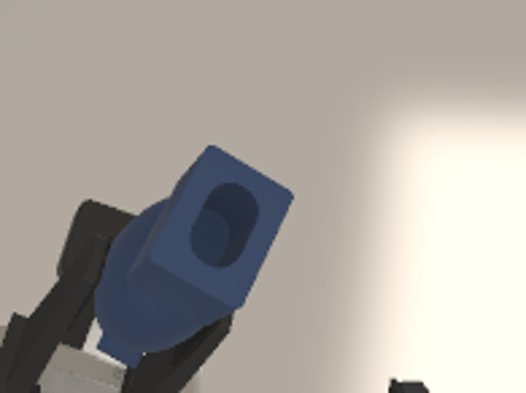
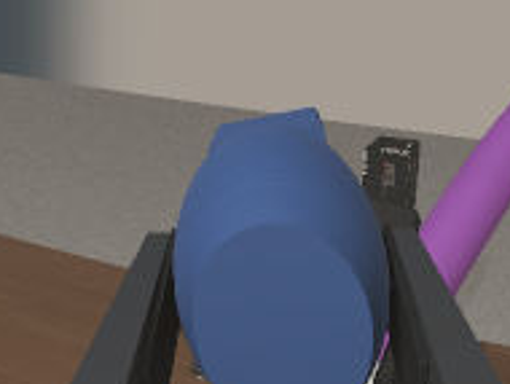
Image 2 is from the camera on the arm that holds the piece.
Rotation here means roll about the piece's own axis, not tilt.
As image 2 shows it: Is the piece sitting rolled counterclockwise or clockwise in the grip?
counterclockwise
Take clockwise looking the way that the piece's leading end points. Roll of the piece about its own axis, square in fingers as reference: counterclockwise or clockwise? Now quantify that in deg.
counterclockwise, 10°
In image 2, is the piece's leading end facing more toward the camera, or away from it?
away
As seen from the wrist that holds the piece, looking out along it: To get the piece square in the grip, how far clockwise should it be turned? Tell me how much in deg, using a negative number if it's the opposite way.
10
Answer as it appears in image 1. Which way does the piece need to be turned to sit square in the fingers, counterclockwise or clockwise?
counterclockwise
